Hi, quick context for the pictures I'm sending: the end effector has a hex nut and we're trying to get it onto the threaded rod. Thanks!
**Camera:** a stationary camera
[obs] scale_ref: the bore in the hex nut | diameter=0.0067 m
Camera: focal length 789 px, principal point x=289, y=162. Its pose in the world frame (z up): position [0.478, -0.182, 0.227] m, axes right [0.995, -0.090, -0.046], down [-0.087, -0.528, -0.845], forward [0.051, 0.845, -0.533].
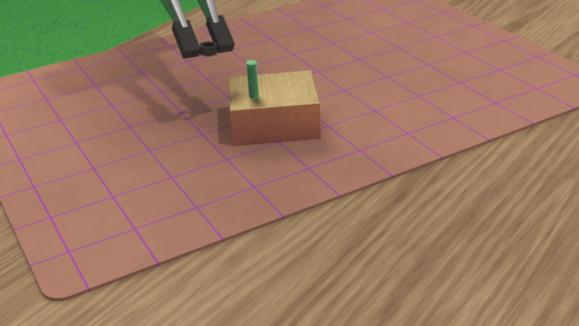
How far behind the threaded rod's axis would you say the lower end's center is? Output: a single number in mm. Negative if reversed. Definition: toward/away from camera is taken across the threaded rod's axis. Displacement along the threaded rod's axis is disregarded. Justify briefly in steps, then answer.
Lower end at x=208, y=53, threaded rod at x=251, y=62
Gap along the axis ≈ 0.5 mm
Pushed straight on, it lands at x=208, y=54
Its miss has a component of 11.7 px away from the viewer
Scale that way ≈ 0.75 px/mm
Offset = 11.7 / 0.75 = 15.6 mm
Final answer: +15.6
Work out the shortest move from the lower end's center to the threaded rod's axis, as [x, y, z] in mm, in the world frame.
[23.4, -15.3, 0.0]
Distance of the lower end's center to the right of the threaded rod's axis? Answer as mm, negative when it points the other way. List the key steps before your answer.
Lower end at x=208, y=53, threaded rod at x=251, y=62
Gap along the axis ≈ 0.5 mm
Pushed straight on, it lands at x=208, y=54
Its miss has a component of 41.9 px to the left
Scale that way ≈ 1.8 px/mm
Offset = 41.9 / 1.8 = 23.3 mm
Final answer: -23.3
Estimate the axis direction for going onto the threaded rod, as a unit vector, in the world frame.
[0.00, 0.00, -1.00]
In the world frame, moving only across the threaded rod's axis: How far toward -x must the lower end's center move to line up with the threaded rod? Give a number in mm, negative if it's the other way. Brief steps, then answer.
Move to the right ≈ 23.2 mm, along [1.00, 0.01, 0.00]
Move away from the viewer ≈ -15.6 mm, along [-0.01, 1.00, 0.00]
x: 23.2 × 1.0 + -15.6 × -0.01 = 23.4 mm
Final answer: -23.4
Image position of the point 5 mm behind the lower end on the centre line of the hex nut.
x=208, y=44
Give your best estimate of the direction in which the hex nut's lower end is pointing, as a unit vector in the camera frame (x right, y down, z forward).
[-0.02, 0.86, 0.51]
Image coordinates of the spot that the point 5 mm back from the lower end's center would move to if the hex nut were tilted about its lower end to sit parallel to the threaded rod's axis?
x=207, y=45
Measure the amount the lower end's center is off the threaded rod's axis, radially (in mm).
28.0 mm
